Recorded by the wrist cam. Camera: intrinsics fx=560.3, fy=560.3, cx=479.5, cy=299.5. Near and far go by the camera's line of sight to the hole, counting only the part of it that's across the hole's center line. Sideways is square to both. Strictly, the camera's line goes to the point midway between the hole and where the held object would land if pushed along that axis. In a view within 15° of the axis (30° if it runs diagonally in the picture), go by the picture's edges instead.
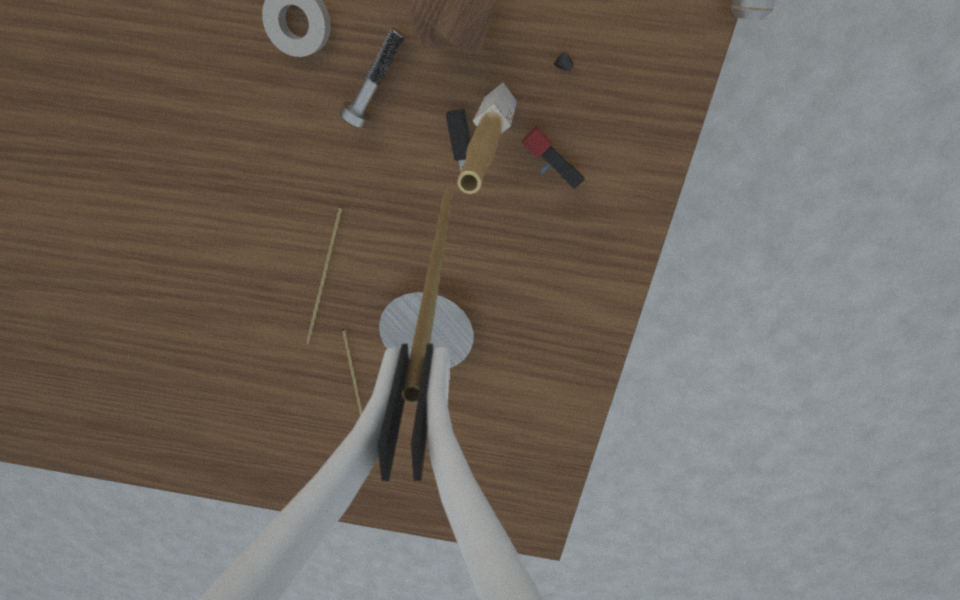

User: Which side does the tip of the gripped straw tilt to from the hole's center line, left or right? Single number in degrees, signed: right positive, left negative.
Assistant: -4

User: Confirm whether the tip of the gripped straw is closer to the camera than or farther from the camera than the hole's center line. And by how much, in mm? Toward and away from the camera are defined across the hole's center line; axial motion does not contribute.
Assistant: Farther, 3.0 mm

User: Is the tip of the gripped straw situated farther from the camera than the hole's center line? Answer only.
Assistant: Yes

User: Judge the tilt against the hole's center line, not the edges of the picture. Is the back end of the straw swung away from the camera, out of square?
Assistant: No

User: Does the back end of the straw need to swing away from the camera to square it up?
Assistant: Yes

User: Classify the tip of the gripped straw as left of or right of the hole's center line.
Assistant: Left

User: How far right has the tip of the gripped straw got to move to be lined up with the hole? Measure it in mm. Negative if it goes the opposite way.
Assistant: 7.1

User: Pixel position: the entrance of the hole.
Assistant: x=469, y=182

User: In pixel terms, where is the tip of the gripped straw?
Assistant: x=448, y=193

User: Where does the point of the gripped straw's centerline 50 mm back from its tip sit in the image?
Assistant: x=442, y=226

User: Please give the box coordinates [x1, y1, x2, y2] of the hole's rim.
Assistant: [460, 174, 477, 191]

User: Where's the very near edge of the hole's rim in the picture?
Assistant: x=472, y=175

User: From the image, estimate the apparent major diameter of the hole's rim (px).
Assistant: 17 px

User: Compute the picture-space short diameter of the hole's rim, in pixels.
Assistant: 16 px

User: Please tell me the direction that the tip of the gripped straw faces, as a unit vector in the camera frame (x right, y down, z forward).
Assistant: [-0.01, -0.43, 0.90]

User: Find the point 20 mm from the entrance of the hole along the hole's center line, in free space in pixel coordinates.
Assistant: x=463, y=197

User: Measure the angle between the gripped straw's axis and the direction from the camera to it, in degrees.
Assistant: 15°

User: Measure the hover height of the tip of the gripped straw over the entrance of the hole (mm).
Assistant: 14.8 mm

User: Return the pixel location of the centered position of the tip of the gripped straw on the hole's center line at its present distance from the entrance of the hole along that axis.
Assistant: x=464, y=193

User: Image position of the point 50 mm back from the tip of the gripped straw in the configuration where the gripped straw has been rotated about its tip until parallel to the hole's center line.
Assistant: x=427, y=239

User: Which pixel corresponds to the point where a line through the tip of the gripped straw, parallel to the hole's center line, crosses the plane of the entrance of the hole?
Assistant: x=453, y=182

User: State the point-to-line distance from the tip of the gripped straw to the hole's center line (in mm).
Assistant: 7.7 mm
